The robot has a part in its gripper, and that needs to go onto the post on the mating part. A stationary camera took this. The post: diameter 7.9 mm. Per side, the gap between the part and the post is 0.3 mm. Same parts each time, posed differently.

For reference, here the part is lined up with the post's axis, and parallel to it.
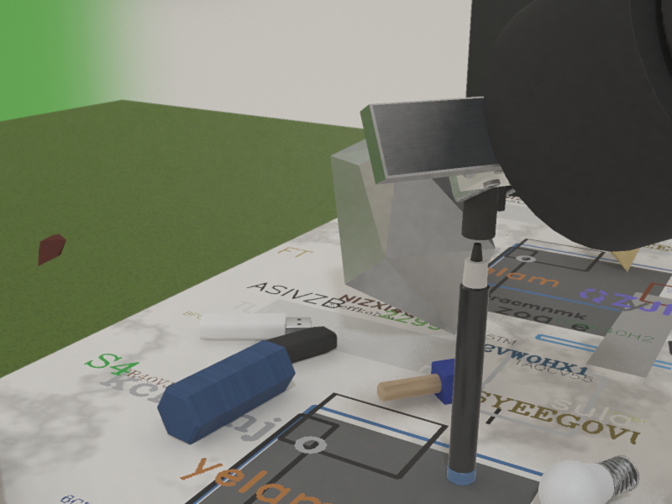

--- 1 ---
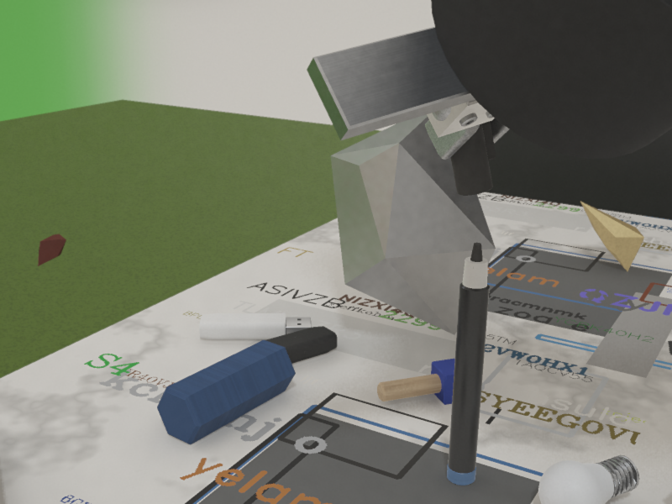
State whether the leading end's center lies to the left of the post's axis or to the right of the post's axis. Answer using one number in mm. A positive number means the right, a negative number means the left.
-1.9
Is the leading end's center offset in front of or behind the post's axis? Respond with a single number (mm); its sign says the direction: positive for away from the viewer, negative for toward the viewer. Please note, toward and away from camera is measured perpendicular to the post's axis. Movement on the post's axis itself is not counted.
-12.2
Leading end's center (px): (475, 190)

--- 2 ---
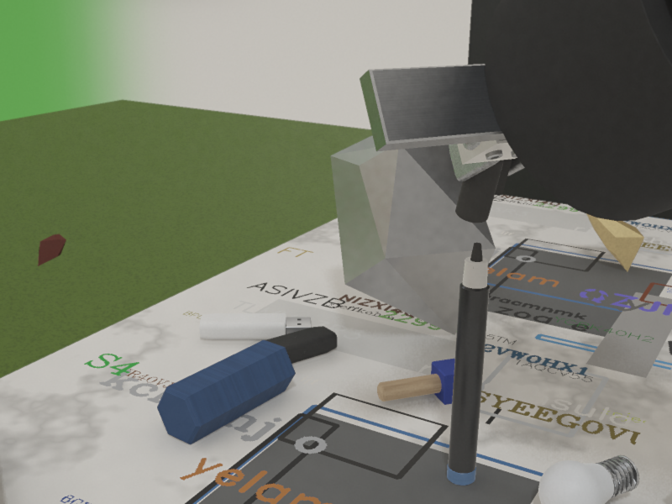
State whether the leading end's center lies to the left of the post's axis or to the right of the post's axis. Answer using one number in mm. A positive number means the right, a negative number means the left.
-2.5
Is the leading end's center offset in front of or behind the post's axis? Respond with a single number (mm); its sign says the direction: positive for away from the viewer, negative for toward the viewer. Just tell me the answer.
+3.2
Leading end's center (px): (471, 214)
